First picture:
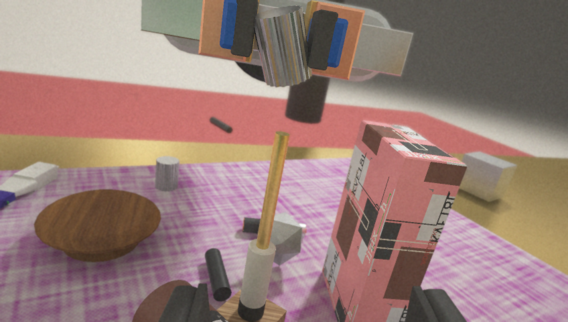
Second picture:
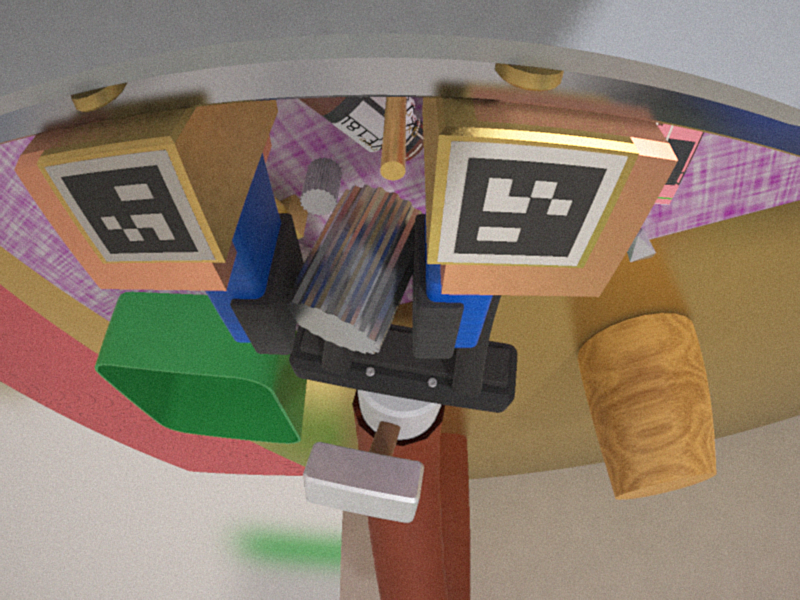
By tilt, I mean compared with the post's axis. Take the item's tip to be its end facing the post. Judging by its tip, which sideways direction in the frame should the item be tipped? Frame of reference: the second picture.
Left
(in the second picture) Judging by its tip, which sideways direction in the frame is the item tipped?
Right
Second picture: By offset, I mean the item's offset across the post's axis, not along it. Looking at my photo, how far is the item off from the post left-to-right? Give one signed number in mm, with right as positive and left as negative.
-1 mm
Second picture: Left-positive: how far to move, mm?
-1 mm
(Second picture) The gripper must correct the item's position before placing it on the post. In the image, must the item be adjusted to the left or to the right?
To the right
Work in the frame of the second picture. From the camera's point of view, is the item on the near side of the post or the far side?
The near side.
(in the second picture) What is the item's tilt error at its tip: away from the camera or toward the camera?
The tip is off by 12° toward the camera.
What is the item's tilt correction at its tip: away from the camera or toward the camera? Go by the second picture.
The tip needs 12° away from the camera.
